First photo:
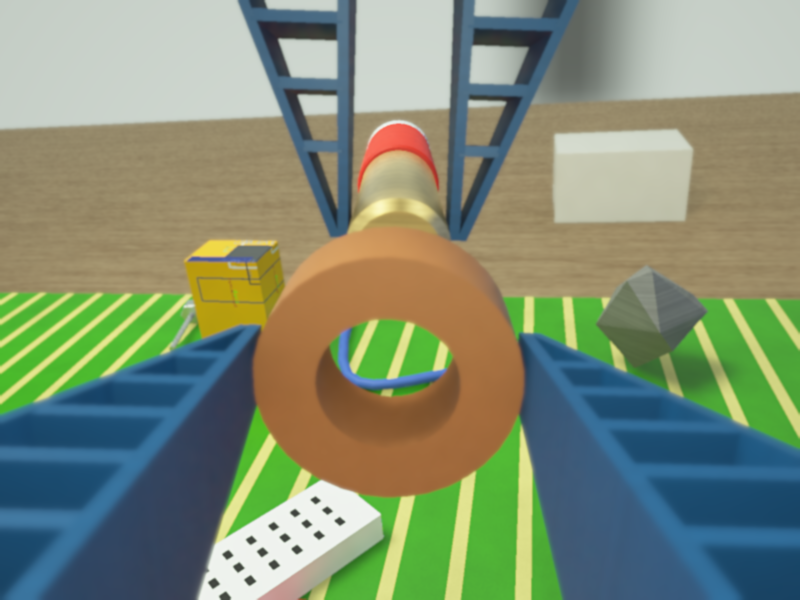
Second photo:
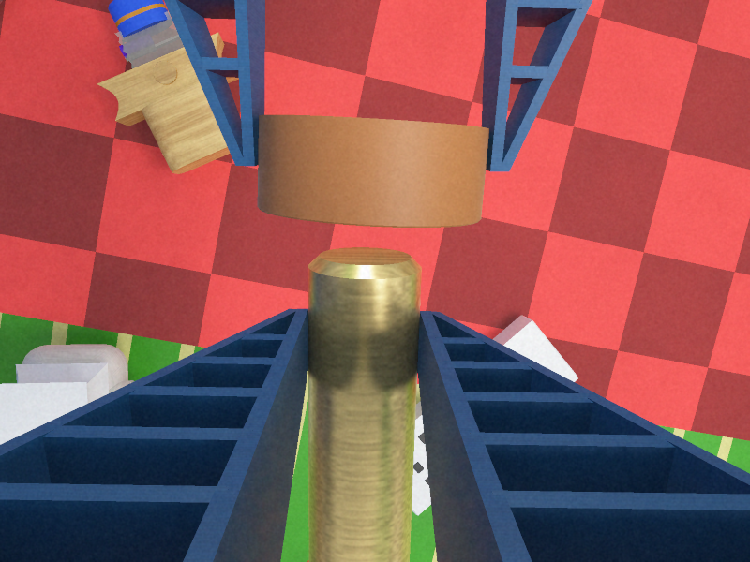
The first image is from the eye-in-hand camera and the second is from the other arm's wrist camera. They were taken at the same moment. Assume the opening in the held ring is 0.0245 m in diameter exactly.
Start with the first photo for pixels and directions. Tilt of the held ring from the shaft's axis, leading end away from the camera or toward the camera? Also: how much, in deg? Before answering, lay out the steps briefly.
Leading end at [392, 340]
10 mm back along its center line: [389, 364]
If it were straight, that would be at [391, 363]
The difference has a component of 1.0 px away from the camera
At about 5.05 px/mm, that's 1.0 / 5.05 = 0.2 mm
Its tail end leans asin(0.2 / 10) = 1° that way, so its leading end points toward the camera
=> toward, 1 deg

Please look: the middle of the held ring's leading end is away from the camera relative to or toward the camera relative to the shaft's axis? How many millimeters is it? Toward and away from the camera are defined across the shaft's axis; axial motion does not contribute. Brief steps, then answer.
The first photo: leading end at [392, 340], shaft at [398, 254]
The second photo: leading end at [369, 212], shaft at [365, 255]
Let g be the gap along the axis, d the offset away from the first photo's camera, and s the offset to the right in the first photo
s ≈ -1.0 mm
In the first photo it looks 16.7 mm out along the axis: 0.29 g + 0.96 d + 0.01 s = 16.7
In the second photo it looks 9.0 mm out along the axis: 0.98 g + 0.19 d = 9.0
Solving: g = 6.2 mm, d = 15.5 mm
=> away, 15.5 mm
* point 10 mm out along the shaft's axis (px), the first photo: [398, 270]
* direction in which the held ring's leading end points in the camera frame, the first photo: [0.03, -0.37, 0.93]
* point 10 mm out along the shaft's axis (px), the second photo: [366, 201]
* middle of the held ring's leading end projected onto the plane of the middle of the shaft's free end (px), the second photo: [369, 241]
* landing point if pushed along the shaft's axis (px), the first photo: [392, 328]

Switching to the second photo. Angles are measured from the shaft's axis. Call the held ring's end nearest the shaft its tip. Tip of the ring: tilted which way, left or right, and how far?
2° to the left

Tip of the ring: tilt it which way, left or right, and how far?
2° to the right
